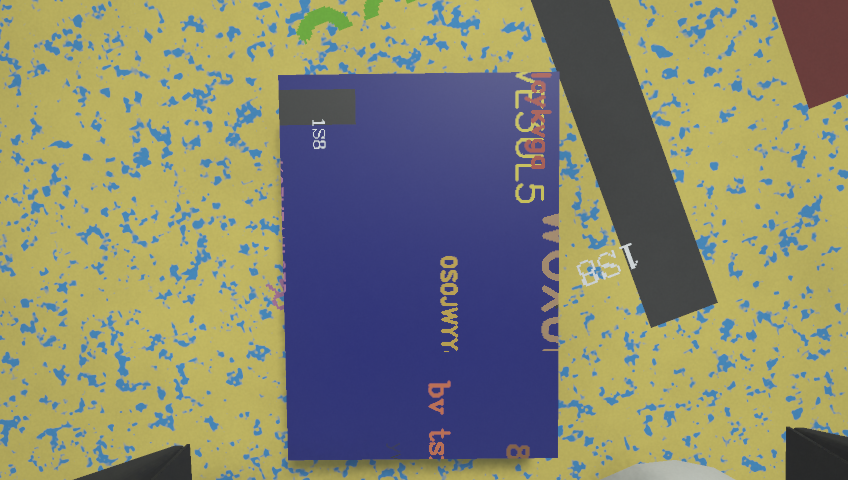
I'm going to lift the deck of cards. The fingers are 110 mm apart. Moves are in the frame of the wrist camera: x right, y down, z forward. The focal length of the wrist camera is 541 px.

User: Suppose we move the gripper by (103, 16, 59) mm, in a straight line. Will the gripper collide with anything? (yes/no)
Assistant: yes
